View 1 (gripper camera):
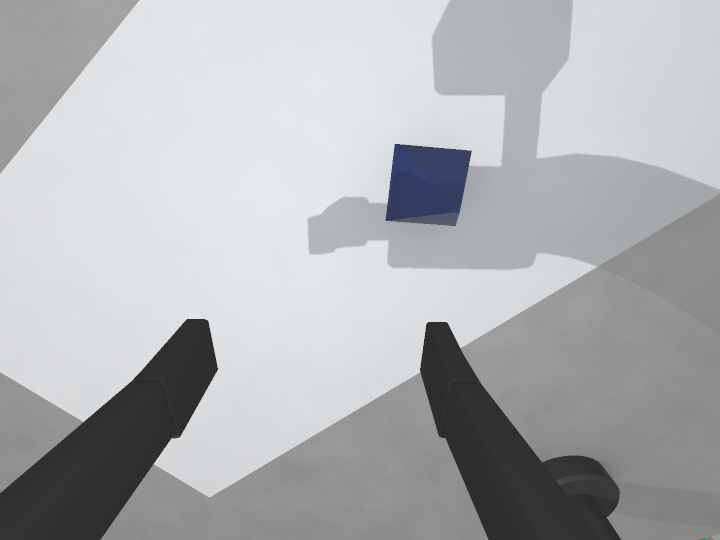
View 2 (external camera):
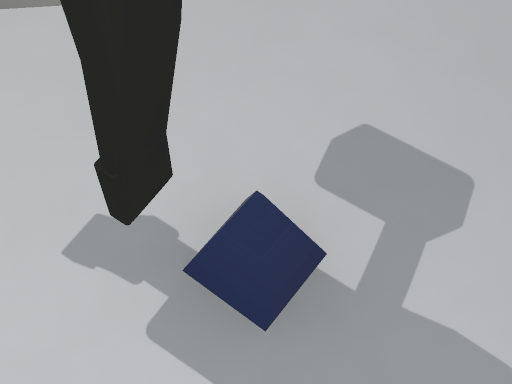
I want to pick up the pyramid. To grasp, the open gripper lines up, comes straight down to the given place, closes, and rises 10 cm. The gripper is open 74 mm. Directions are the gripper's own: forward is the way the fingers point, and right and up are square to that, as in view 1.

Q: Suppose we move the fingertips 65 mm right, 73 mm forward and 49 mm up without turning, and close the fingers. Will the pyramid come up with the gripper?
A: Yes.
